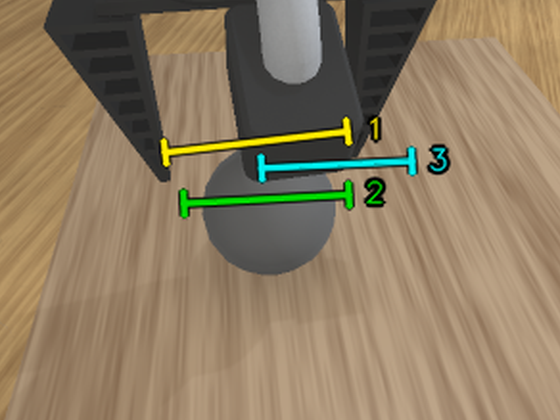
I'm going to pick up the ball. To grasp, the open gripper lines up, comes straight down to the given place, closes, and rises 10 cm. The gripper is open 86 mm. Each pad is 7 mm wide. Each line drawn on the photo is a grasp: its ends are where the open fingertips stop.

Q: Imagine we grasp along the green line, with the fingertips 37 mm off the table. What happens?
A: It's held firmly, and lifts cleanly.
